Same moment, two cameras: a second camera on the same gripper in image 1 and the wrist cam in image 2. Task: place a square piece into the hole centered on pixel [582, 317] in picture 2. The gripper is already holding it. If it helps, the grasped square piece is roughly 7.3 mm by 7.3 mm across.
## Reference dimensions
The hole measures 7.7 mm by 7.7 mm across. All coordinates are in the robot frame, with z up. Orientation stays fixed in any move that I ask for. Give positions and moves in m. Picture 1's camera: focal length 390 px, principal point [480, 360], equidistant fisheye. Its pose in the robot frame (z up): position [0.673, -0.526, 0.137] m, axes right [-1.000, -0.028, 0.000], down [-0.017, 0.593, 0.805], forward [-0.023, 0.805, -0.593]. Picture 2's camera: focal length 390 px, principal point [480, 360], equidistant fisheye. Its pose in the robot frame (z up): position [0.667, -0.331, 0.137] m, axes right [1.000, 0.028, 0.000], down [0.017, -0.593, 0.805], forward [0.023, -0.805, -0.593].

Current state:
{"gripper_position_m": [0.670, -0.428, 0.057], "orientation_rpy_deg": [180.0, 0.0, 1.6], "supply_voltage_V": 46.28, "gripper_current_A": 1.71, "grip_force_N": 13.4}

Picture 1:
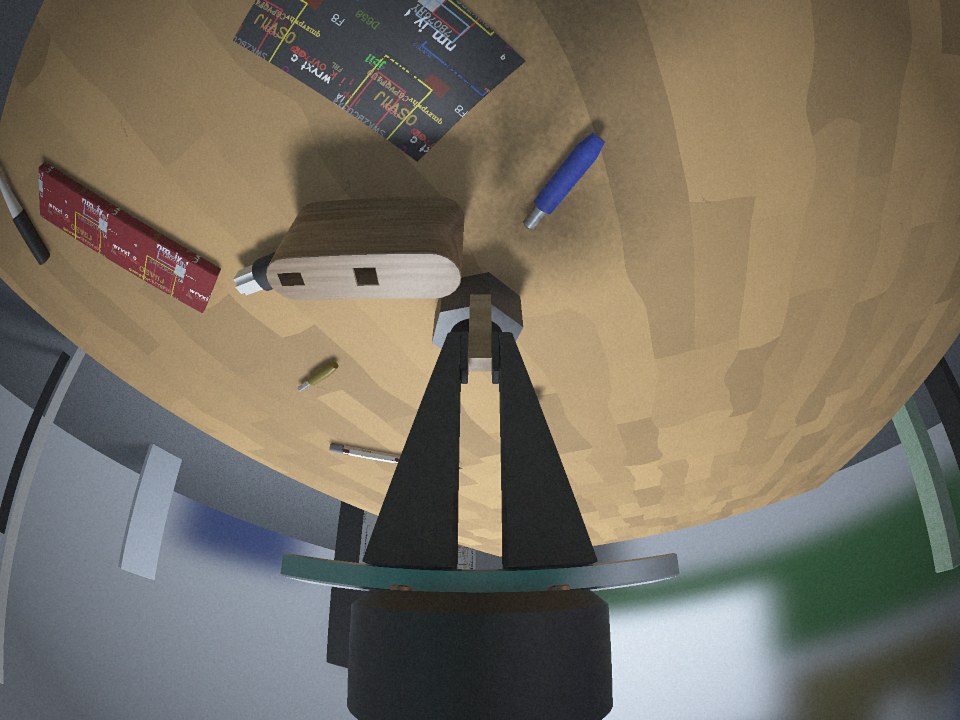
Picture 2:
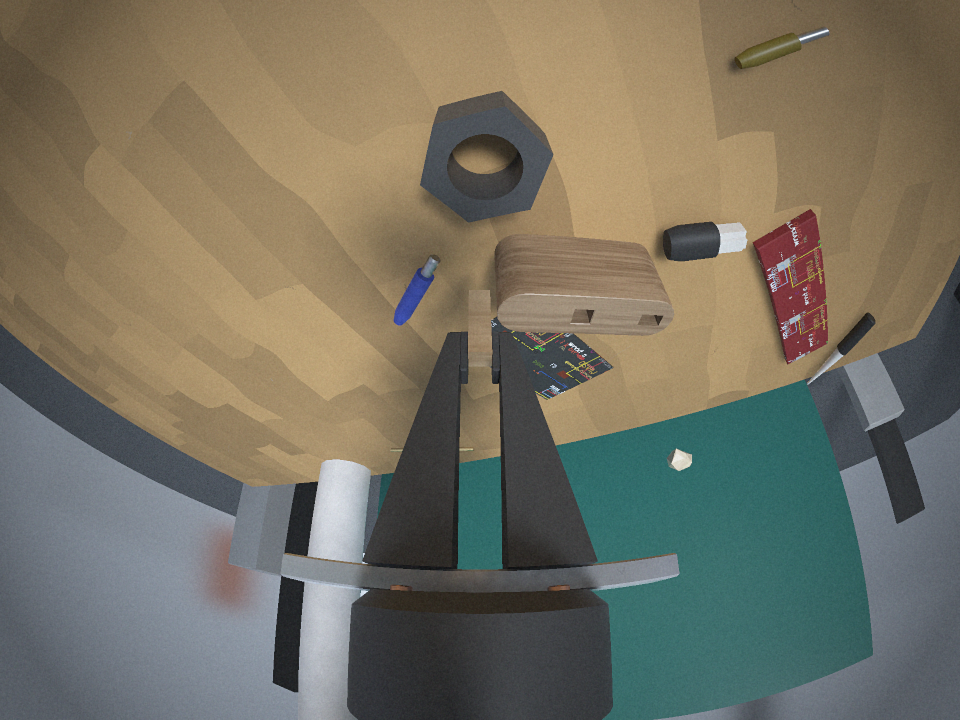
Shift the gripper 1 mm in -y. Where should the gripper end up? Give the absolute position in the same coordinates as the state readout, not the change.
[0.670, -0.429, 0.057]
